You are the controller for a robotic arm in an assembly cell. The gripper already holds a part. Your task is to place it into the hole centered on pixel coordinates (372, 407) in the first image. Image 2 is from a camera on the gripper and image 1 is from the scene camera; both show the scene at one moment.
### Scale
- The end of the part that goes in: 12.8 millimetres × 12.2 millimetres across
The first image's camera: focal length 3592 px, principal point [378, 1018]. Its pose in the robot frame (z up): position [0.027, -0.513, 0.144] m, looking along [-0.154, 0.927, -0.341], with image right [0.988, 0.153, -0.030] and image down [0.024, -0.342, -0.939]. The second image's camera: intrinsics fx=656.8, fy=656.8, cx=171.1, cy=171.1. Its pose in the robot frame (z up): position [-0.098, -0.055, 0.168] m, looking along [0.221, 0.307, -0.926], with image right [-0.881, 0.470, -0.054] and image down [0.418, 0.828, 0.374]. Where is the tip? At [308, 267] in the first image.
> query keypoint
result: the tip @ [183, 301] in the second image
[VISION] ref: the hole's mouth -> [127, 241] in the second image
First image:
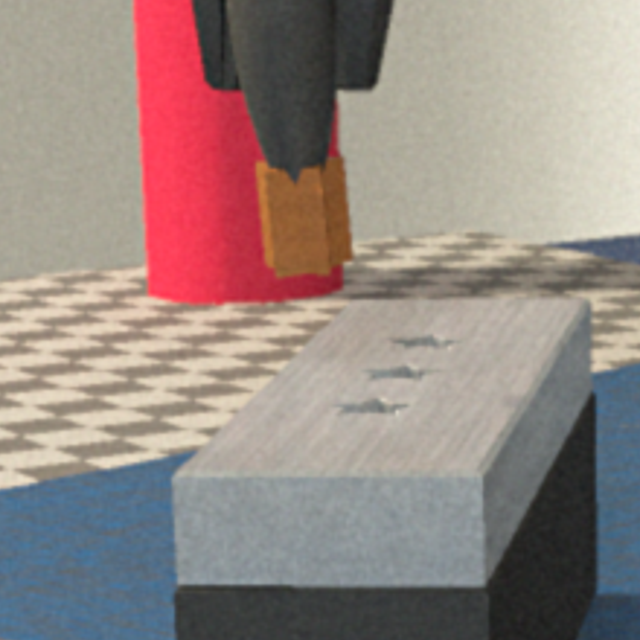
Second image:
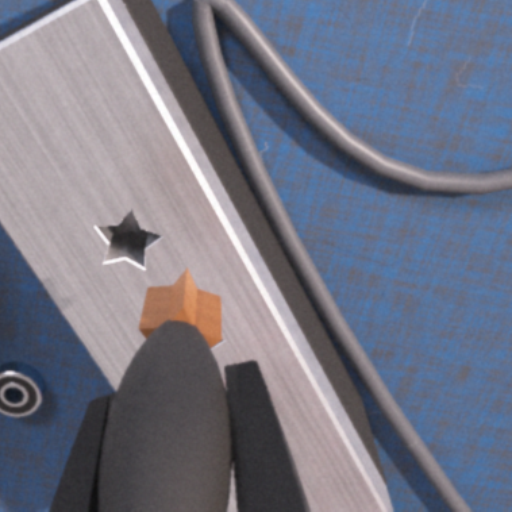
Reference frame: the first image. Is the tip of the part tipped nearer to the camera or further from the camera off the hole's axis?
Further
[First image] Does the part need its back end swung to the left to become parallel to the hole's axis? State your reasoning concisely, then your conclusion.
Tip at [308, 267]
30 mm back along its center line: [286, 55]
If it were straight, that would be at [300, 51]
The difference has a component of 13.1 px to the left
At about 7.13 px/mm, that's 13.1 / 7.13 = 1.8 mm
Its back end leans asin(1.8 / 30) = 3° that way, so its tip points to the right
So: No
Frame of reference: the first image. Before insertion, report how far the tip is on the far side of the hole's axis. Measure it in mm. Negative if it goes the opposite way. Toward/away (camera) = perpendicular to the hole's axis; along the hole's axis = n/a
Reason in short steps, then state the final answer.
The first image: tip at [308, 267], hole at [372, 407]
The second image: tip at [183, 301], hole at [127, 241]
Let g be the gap along the axis, d the offset away from the first image's camera, and s the offset to the right in the first image
s ≈ -8.5 mm
In the first image it looks 20.0 mm out along the axis: 0.98 g + 0.18 d = 20.0
In the second image it looks 11.9 mm across the axis (right is positive): 0.78 d - 0.62 s = 11.9
Solving: g = 18.8 mm, d = 8.5 mm
So: 8.5
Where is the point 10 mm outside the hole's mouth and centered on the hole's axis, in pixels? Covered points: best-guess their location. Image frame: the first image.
[370, 336]
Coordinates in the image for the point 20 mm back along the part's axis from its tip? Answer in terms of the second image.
[176, 364]
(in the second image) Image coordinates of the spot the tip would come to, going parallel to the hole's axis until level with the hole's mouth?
[186, 249]
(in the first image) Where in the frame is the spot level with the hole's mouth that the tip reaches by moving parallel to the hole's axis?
[312, 398]
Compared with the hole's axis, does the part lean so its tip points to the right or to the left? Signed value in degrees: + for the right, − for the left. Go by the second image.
1
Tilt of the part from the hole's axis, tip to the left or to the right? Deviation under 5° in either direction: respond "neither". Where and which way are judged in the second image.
neither
